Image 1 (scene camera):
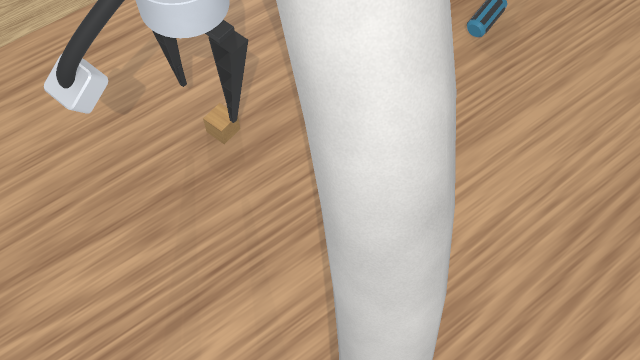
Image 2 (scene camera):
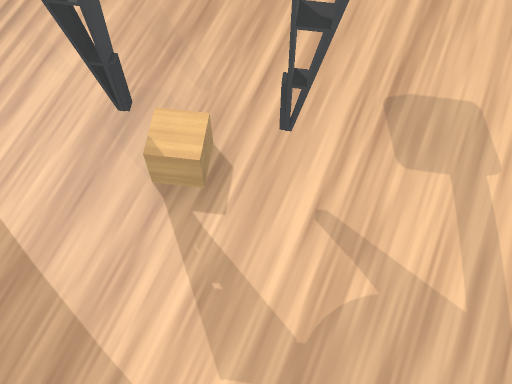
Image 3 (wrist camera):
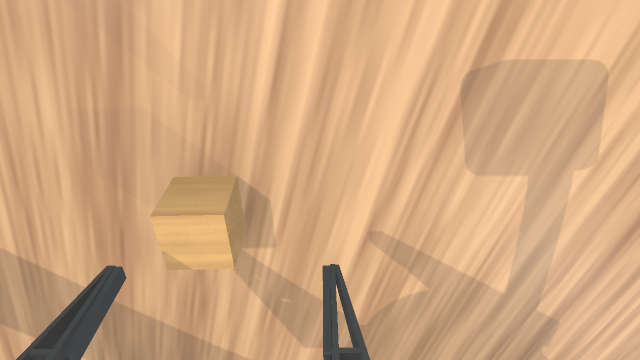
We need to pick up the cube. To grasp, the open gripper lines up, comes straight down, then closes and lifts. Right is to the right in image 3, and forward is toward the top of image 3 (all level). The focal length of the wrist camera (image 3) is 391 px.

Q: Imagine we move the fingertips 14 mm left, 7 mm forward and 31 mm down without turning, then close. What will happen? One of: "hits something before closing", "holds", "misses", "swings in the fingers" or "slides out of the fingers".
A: holds
